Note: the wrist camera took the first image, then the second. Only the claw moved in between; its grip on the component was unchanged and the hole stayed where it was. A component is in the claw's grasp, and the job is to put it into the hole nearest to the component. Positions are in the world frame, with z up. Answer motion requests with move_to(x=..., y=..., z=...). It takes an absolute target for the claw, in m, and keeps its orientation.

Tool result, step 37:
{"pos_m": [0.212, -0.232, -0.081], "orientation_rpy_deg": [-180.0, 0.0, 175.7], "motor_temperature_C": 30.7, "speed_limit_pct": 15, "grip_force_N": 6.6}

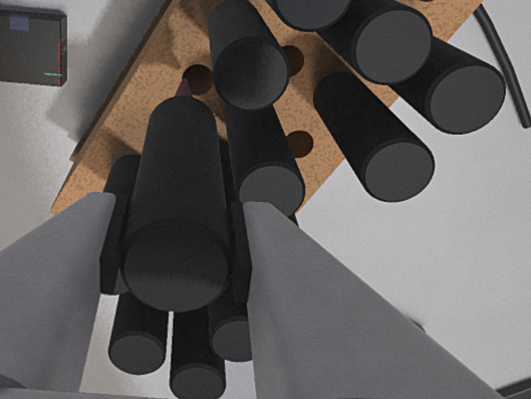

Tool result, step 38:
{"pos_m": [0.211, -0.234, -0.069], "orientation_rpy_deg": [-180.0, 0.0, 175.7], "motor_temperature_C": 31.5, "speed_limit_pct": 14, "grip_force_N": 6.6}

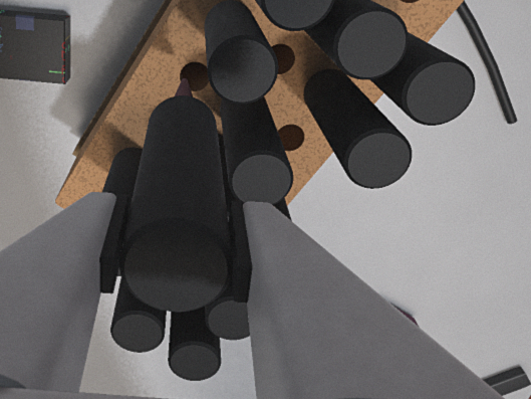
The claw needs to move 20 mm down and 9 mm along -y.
move_to(x=0.211, y=-0.243, z=-0.089)

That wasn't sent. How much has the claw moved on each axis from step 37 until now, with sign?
[-0.001, -0.002, 0.012]
